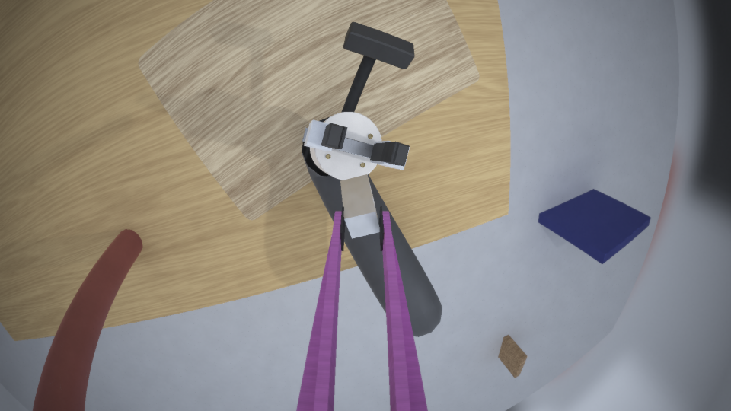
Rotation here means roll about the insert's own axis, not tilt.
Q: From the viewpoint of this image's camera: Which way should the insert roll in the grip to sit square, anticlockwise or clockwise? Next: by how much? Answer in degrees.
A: clockwise, 12°
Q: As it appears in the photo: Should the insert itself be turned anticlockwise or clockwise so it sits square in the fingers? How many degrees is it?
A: clockwise, 12°
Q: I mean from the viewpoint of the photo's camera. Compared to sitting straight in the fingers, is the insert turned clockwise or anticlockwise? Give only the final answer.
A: anticlockwise
